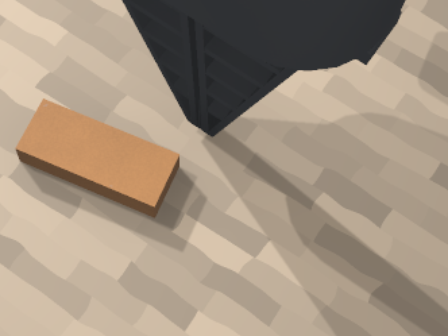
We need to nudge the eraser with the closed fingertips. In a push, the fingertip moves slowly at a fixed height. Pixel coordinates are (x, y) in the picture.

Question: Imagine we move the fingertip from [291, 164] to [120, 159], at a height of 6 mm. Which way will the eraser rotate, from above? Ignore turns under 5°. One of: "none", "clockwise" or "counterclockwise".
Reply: none
